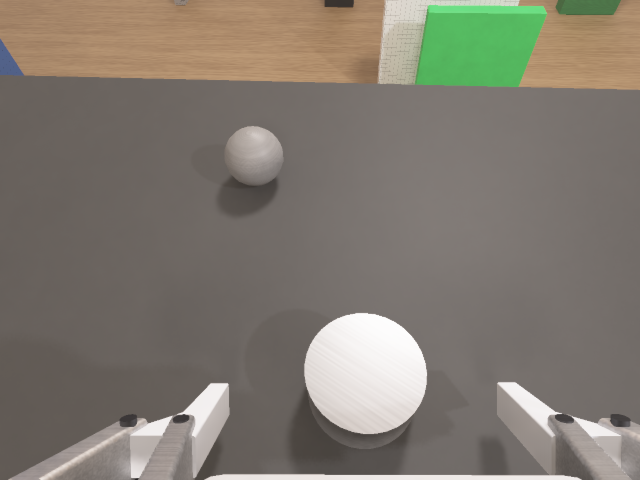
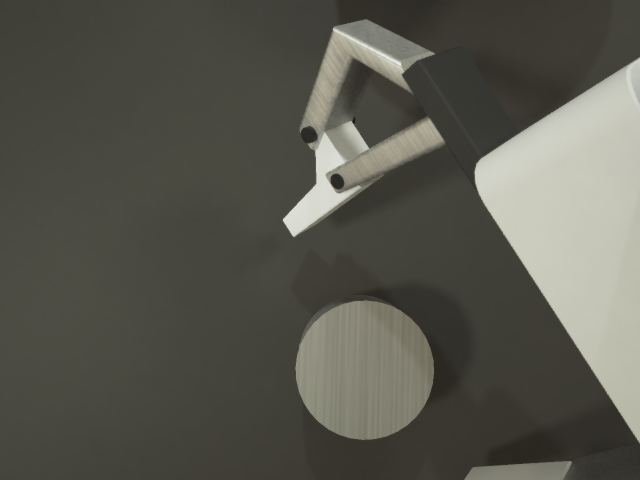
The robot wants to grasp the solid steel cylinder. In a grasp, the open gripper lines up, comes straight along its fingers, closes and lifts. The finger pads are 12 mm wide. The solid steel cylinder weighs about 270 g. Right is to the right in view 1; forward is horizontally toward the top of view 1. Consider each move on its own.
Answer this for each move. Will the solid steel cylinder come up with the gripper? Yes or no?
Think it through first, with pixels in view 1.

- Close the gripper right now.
Open fingertips: (229, 399) and (496, 399)
Their height above the table: 15 mm
Way in: clear.
The fingers overlap it by 16 mm from their tips.
Width at the pads: 41 mm
Once gripped, the pads press on it about 10° from head-on.
Weight: about 270 g
Center of mass: (363, 379)
The pads can hold that.
Answer: Yes

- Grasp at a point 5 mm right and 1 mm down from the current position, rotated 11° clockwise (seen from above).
Open fingertips: (249, 374) and (515, 427)
Their height above the table: 13 mm
Way in: clear.
The fingers overlap it by 17 mm from their tips.
Width at the pads: 42 mm
Once gripped, the pads press on it about 10° from head-on.
Weight: about 270 g
Center of mass: (363, 379)
The pads can hold that.
Answer: Yes
